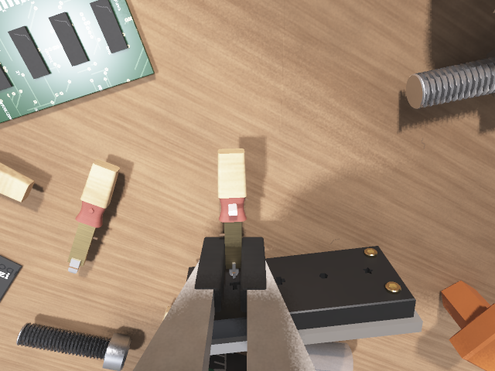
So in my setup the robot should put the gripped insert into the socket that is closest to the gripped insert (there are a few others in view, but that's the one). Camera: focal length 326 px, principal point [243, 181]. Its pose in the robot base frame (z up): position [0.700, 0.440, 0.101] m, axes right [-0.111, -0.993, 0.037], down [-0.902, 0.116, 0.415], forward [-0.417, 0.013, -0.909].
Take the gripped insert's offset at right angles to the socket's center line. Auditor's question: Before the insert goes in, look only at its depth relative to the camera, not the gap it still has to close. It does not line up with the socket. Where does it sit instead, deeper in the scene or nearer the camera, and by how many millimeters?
Deeper in the scene, 3.5 mm
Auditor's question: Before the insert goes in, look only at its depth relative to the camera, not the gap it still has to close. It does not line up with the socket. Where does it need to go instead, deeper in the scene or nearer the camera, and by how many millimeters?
Nearer the camera, 3.5 mm
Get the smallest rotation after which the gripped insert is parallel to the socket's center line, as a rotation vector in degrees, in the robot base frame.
[0, 0, 6]
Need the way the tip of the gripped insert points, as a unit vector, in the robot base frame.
[-0.99, 0.10, 0.00]
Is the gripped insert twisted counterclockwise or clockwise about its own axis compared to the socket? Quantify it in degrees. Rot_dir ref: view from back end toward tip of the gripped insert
Can't tell exactly from this view: probably between 7 degrees clockwise and 30 degrees counterclockwise. I'd look again from closer, or from another side.
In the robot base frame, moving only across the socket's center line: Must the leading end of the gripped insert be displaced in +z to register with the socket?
yes
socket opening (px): [235, 285]
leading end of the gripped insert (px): [234, 276]
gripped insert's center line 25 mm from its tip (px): [232, 222]
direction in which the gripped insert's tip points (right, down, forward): [0.01, 0.91, 0.42]
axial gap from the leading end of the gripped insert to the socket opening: 1.6 mm
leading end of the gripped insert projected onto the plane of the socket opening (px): [234, 279]
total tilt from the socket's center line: 6 degrees
